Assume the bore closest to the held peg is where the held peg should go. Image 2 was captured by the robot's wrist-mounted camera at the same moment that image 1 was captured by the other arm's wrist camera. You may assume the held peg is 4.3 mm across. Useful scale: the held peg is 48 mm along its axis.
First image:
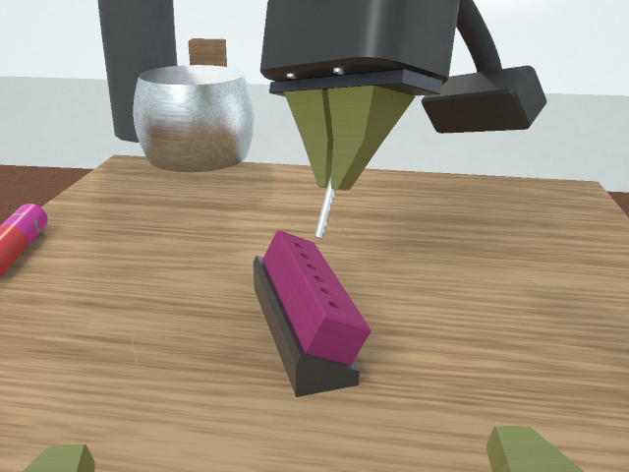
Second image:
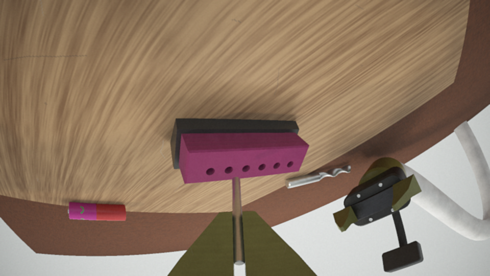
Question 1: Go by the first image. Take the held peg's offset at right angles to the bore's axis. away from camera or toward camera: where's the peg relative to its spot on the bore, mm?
away from camera, 1 mm
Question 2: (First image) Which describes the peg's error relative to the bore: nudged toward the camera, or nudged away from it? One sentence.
It's nudged away from the camera.
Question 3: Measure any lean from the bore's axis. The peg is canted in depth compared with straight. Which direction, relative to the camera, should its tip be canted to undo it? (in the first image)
Away from the camera
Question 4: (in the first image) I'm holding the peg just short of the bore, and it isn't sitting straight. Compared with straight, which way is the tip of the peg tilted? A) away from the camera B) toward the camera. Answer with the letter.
B
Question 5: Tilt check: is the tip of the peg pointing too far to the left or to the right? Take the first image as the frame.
right
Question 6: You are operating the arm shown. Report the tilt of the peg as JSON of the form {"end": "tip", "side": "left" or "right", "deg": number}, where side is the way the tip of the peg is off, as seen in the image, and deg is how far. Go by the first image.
{"end": "tip", "side": "right", "deg": 13}
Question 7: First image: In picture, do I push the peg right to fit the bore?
No
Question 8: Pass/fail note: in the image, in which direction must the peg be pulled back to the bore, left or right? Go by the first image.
Left
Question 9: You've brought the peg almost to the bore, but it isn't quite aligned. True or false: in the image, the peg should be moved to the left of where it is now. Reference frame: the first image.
True
